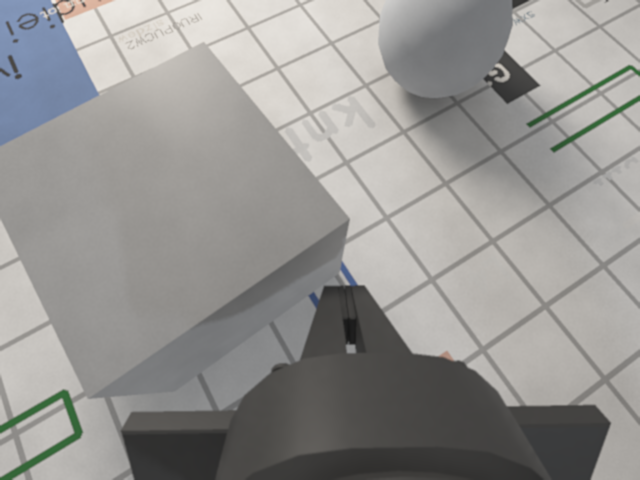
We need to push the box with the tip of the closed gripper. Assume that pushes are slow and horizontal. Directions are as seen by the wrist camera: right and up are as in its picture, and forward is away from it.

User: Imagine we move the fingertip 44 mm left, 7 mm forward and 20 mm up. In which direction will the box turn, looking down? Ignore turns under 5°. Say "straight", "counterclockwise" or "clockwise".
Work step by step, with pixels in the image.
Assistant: The push goes from (343, 297) to (232, 244).
In the image, it goes mostly left.
The center of mass is at (188, 226). Projected to the push's height, it's at (175, 212).
The push's line passes through the center of mass.
Pushing left, through the center of mass, slides it with almost no turn.
Answer: straight
